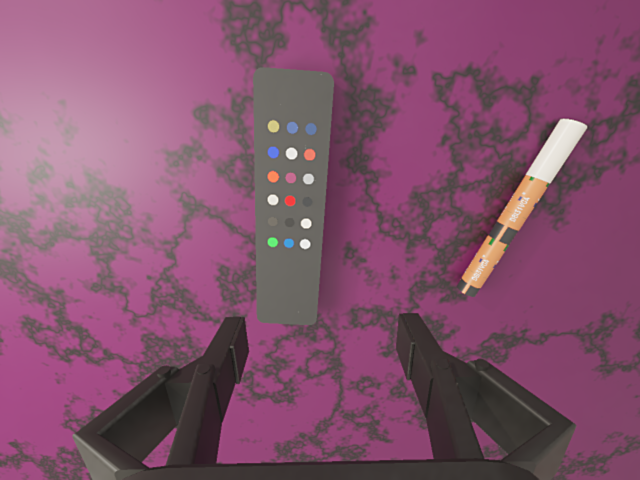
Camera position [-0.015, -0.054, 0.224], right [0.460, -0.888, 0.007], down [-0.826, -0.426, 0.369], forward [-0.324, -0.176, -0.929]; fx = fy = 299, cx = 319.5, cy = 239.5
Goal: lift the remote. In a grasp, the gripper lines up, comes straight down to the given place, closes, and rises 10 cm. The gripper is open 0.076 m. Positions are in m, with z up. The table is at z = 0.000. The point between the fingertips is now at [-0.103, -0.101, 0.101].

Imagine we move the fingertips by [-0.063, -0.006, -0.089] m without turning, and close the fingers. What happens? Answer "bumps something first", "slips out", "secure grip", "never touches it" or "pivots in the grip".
secure grip

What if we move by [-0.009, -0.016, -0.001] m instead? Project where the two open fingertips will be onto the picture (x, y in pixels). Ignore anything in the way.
[270, 356] and [413, 353]
